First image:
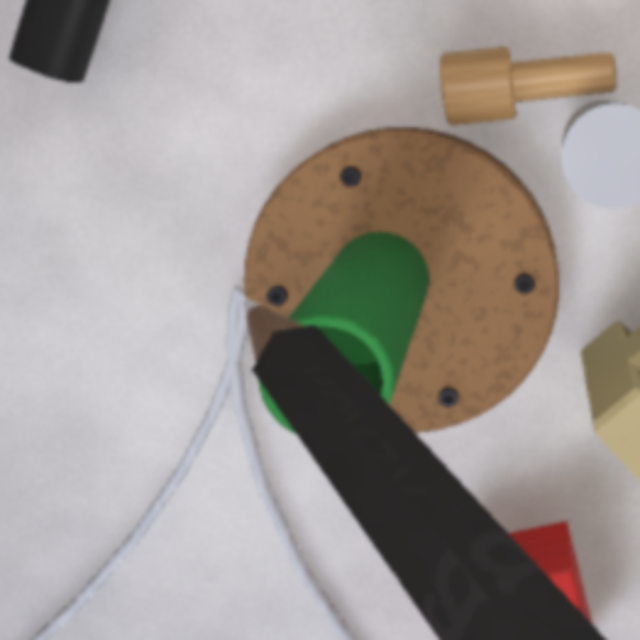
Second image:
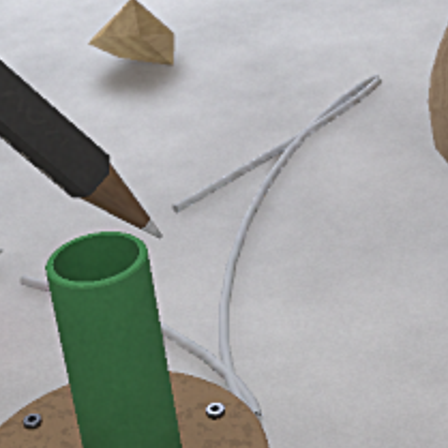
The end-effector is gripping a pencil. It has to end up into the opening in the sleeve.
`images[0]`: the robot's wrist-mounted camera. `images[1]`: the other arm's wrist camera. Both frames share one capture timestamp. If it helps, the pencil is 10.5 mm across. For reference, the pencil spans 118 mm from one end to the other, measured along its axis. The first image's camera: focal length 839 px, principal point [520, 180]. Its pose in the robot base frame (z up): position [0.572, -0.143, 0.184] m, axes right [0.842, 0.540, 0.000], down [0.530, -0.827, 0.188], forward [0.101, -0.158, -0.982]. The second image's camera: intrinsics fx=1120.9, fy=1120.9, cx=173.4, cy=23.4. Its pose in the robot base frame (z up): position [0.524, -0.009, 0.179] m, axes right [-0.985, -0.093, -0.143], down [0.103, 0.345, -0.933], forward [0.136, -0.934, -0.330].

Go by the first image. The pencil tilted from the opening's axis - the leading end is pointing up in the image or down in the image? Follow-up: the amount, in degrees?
up, 6°
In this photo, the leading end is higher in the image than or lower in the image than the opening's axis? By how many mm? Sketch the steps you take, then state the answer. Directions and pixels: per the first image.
Leading end at [246, 302], opening at [325, 381]
Gap along the axis ≈ 8.7 mm
Pushed straight in, it lands at [265, 283]
Its miss has a component of 97.4 px up in the image
Scale that way ≈ 6.18 px/mm
Offset = 97.4 / 6.18 = 15.8 mm
Final answer: higher, 15.8 mm
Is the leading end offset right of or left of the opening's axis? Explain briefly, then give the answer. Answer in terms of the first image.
Leading end at [246, 302], opening at [325, 381]
Gap along the axis ≈ 8.7 mm
Pushed straight in, it lands at [265, 283]
Its miss has a component of 55.0 px left
Scale that way ≈ 6.51 px/mm
Offset = 55.0 / 6.51 = 8.4 mm
Final answer: left
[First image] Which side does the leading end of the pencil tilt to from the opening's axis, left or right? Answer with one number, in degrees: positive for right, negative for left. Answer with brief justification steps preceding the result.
Leading end at [246, 302]
50 mm back along its center line: [404, 499]
If it were straight, that would be at [54, 501]
The difference has a component of 312.7 px right
At about 11.25 px/mm, that's 312.7 / 11.25 = 27.8 mm
Its rear end leans asin(27.8 / 50) = 34° that way, so its leading end points left
Final answer: -34
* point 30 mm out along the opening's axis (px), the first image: [268, 486]
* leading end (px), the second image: [160, 236]
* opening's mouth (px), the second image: [96, 257]
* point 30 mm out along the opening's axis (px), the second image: [70, 125]
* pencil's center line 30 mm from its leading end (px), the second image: [52, 143]
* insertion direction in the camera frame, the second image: [0.14, 0.93, 0.33]
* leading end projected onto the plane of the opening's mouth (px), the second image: [167, 275]
